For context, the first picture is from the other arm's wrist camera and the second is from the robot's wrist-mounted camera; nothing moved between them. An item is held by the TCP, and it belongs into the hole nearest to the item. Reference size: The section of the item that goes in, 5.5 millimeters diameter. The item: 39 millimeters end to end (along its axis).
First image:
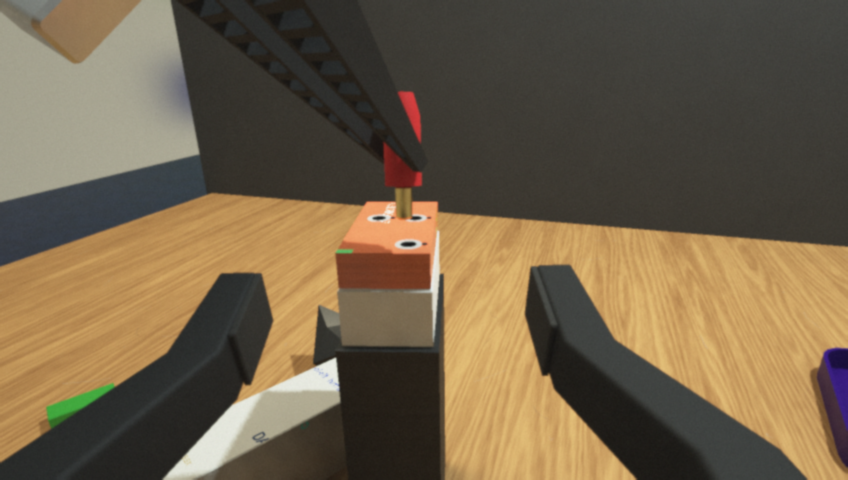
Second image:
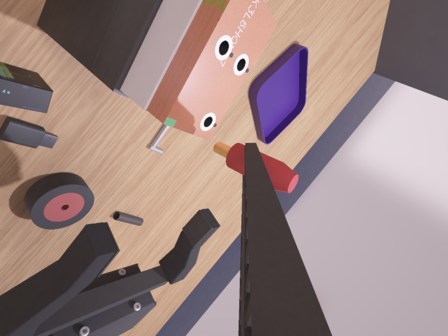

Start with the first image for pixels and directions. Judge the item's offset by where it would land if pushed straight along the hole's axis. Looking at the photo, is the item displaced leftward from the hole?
Yes

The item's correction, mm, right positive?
1 mm

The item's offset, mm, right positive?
-1 mm

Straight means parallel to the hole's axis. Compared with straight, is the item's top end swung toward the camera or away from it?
The top end is swung away from the camera.

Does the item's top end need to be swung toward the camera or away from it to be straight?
The top end needs to be swung toward the camera.

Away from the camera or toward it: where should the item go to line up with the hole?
Away from it

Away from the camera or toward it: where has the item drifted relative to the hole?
Toward it
